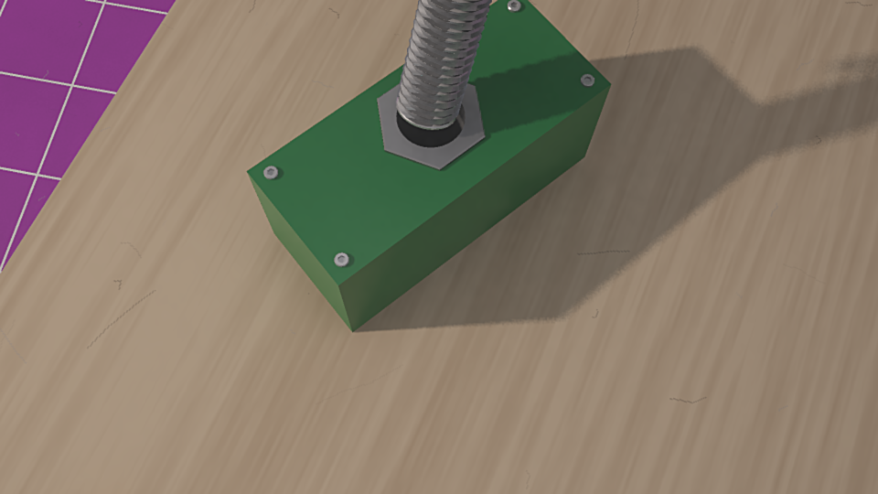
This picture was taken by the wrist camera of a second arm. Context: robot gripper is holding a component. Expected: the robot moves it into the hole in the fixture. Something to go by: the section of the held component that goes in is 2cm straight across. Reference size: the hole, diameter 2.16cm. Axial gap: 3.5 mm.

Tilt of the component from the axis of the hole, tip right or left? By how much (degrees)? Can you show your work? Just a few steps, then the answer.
Tip at (426, 109)
30 mm back along its center line: (447, 30)
If it were straight, that would be at (426, 55)
The difference has a component of 21.0 px right
At about 3.57 px/mm, that's 21.0 / 3.57 = 5.9 mm
Its back end leans asin(5.9 / 30) = 11° that way, so its tip points left
Answer: 11 degrees left
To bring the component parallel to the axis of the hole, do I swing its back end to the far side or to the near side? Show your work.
If it were straight, the component would be seen about 29° from end-on
It's seen about 49° from end-on
Its back end leans 49 - 29 = 20° to the far side, so its tip points to the near side
Answer: Near side
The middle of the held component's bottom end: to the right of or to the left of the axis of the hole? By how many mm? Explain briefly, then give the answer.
Tip at (426, 109), hole at (430, 116)
Gap along the axis ≈ 3.5 mm
Pushed straight in, it lands at (426, 114)
Its miss has a component of 4.2 px left
Scale that way ≈ 3.21 px/mm
Offset = 4.2 / 3.21 = 1.3 mm
Answer: 1.3 mm left
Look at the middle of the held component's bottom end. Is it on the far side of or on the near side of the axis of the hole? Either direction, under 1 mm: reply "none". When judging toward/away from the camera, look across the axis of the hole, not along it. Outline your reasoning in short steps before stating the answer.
Tip at (426, 109), hole at (430, 116)
Gap along the axis ≈ 3.5 mm
Pushed straight in, it lands at (426, 114)
Its miss has a component of 2.0 px to the far side
Scale that way ≈ 2.84 px/mm
Offset = 2.0 / 2.84 = 0.7 mm
Answer: none
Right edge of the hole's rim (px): (465, 116)
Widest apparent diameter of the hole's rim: 69 px
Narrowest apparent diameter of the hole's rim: 61 px
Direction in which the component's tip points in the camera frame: [-0.20, 0.63, 0.75]
